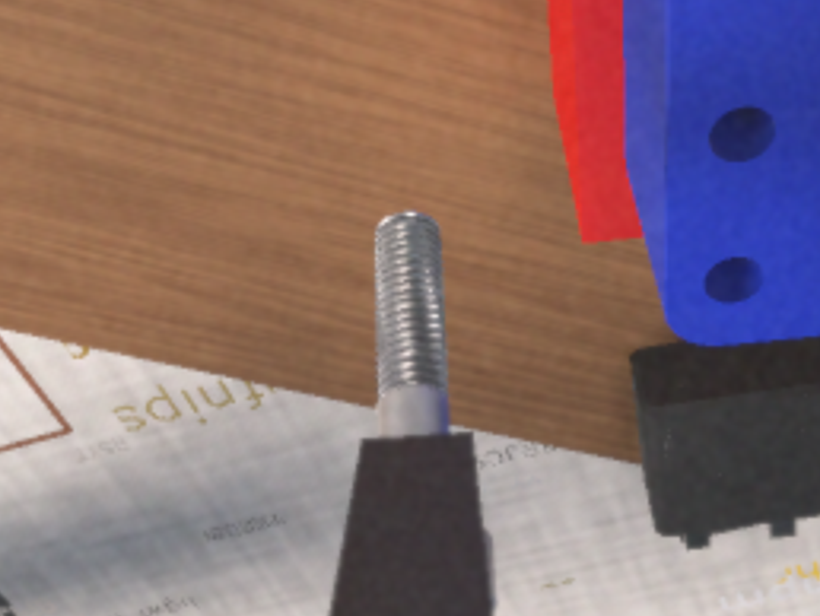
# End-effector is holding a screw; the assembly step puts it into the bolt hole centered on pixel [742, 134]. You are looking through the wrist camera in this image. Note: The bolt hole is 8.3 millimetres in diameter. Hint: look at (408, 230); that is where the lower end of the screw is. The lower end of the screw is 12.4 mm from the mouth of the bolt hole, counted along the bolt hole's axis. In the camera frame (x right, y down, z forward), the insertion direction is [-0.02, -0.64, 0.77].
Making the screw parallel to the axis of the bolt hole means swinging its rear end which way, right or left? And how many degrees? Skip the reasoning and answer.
3° right
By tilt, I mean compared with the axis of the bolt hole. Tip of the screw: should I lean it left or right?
Left.
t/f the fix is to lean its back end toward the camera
true
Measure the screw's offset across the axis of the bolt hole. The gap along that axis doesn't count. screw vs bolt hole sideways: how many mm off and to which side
41.9 mm, left
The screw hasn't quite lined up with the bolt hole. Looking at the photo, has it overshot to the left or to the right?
It has overshot to the left.
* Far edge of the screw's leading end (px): (416, 248)
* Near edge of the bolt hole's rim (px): (739, 107)
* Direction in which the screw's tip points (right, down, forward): [-0.03, -0.81, 0.58]
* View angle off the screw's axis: 52°
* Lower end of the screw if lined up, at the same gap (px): (765, 193)
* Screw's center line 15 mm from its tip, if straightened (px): (409, 313)
